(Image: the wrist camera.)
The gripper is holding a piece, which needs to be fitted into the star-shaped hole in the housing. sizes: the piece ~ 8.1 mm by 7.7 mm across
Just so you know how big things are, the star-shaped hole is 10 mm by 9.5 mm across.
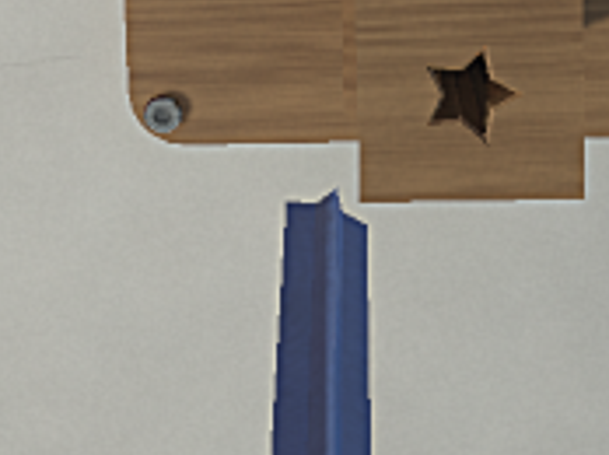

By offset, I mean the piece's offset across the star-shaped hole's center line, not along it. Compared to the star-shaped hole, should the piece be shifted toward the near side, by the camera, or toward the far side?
Toward the near side, 2.6 mm.

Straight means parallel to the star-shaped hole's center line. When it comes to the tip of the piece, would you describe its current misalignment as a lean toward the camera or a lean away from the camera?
Toward

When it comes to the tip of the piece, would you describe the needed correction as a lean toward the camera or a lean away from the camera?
Away

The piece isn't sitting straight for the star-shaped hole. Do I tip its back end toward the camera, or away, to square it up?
Toward

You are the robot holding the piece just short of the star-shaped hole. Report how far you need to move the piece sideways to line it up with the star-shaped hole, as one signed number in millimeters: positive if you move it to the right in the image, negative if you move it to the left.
+16.3 mm
